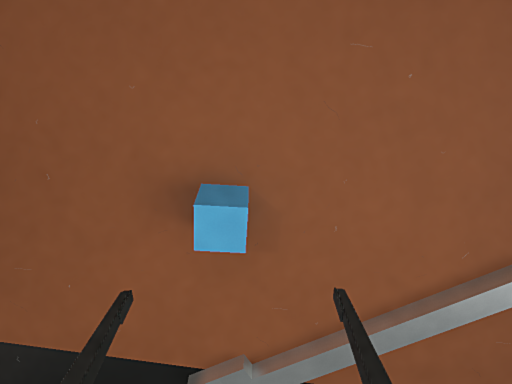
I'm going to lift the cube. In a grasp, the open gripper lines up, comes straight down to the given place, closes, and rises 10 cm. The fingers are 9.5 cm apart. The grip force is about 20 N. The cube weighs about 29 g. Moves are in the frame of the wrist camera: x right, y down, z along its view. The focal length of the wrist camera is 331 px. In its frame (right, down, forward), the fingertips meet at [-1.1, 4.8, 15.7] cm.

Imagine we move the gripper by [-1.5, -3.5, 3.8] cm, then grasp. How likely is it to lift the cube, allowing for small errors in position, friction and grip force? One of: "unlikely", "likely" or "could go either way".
could go either way
